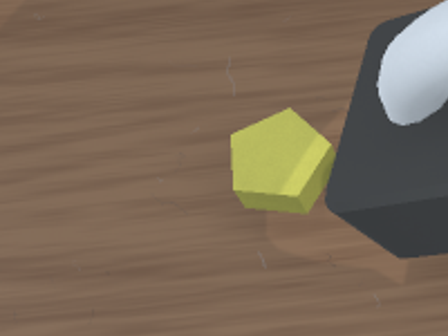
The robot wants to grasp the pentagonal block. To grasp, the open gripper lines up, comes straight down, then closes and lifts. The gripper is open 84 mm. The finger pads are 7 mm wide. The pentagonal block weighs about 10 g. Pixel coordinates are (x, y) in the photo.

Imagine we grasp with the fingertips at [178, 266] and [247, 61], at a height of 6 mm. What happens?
The fingers miss it, and close on air.
